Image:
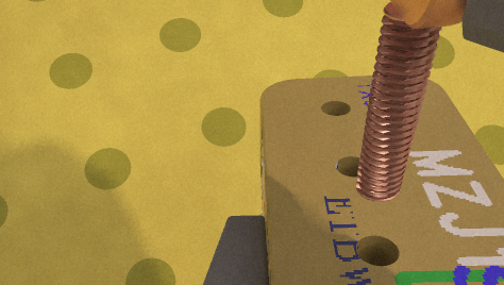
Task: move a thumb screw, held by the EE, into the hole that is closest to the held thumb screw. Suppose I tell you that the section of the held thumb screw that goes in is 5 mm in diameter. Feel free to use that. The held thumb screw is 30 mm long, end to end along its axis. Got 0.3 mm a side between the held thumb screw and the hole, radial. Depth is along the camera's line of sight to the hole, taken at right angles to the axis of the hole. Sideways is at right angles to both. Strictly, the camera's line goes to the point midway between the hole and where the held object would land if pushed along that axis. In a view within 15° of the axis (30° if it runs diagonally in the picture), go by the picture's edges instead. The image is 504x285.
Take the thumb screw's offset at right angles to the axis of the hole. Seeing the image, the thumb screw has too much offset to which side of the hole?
The left
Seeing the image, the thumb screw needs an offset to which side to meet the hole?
The right
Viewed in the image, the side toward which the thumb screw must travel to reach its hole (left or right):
Right
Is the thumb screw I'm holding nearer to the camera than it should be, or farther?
It's nearer than it should be.
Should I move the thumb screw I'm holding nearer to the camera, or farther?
I should move it farther.
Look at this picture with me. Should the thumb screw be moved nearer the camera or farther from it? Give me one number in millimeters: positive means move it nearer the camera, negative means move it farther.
-1 mm
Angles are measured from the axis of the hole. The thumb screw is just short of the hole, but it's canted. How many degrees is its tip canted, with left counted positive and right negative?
-2°
